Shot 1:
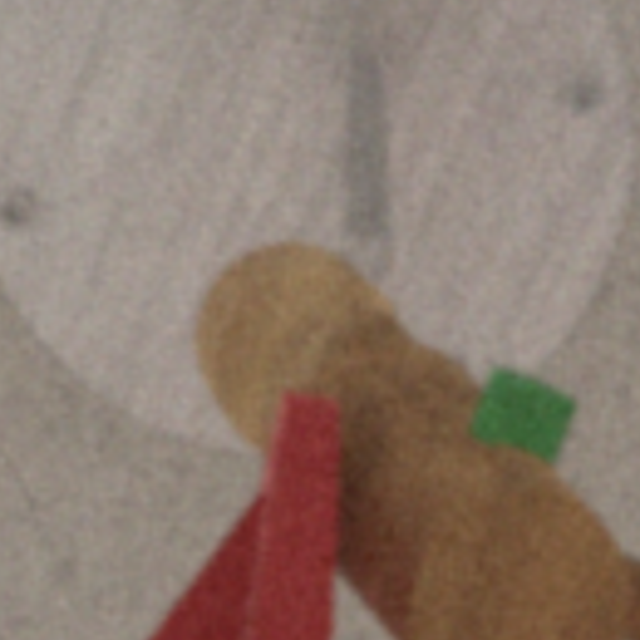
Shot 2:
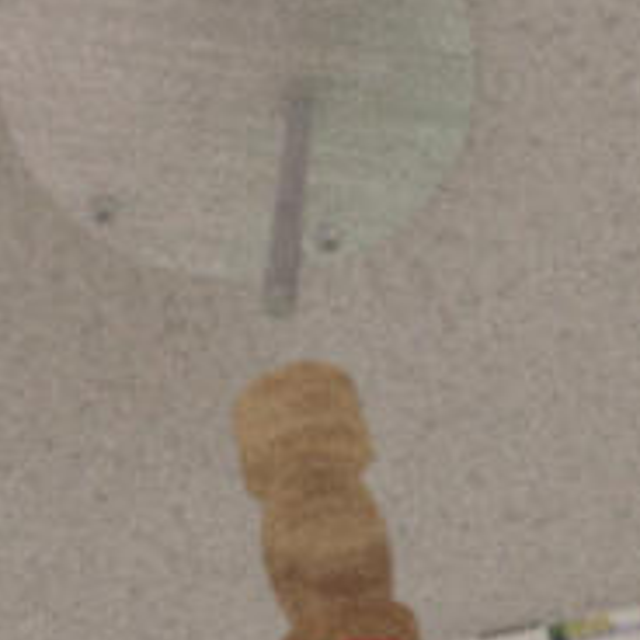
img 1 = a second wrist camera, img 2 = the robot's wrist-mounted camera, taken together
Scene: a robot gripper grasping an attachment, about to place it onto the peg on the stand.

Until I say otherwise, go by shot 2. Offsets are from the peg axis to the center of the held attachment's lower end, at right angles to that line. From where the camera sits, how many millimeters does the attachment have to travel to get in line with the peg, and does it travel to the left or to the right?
3.4 mm, to the left
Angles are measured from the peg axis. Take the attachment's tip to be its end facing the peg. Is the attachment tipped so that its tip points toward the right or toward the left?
Its tip points toward the left.
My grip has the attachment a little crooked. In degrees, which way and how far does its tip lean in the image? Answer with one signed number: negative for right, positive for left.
15°
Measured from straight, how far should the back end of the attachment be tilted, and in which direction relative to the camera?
12°, toward the camera
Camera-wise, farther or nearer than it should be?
Nearer
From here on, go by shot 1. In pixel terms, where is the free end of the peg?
[367, 258]
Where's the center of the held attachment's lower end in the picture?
[285, 333]
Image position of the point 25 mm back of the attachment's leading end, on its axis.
[371, 433]
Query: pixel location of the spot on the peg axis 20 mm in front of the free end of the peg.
[367, 348]
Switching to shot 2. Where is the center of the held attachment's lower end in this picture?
[294, 401]
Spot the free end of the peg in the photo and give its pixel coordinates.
[278, 306]
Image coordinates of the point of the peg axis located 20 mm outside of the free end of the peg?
[267, 397]
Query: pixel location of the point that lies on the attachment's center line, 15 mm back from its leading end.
[319, 514]
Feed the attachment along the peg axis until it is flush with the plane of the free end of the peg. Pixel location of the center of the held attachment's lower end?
[305, 260]
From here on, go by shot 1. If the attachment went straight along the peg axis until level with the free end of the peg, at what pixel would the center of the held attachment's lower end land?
[300, 201]
